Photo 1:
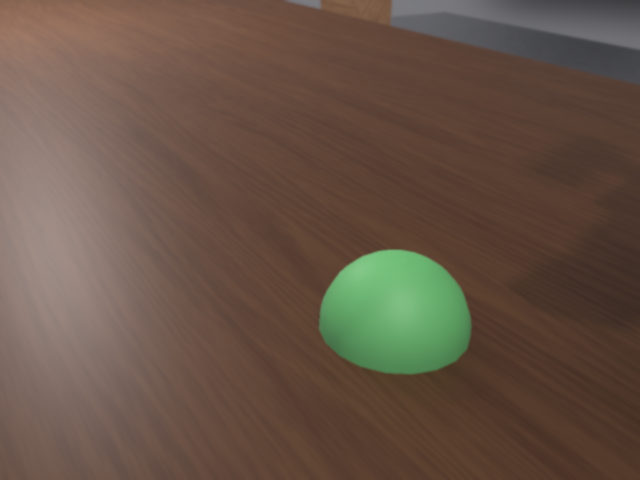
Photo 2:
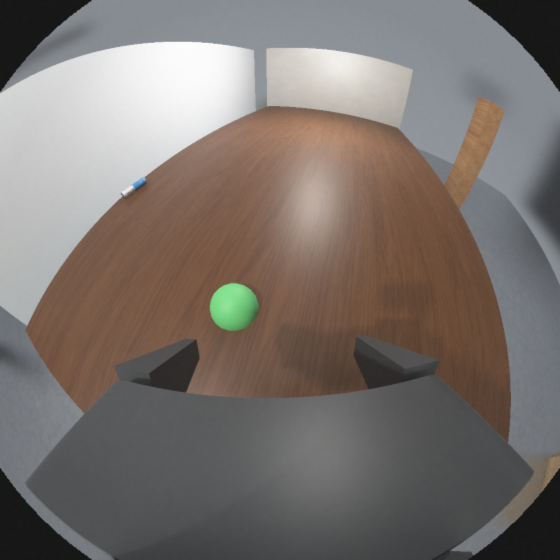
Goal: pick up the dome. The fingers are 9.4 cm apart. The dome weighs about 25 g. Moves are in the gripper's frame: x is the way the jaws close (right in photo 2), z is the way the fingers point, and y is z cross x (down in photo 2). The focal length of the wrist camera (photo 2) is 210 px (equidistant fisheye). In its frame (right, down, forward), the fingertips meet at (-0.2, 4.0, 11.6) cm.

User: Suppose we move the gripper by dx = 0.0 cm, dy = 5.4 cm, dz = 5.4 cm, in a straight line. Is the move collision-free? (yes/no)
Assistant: yes

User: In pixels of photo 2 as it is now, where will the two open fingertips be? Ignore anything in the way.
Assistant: (226, 371) and (327, 369)

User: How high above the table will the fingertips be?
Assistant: 1.2 cm
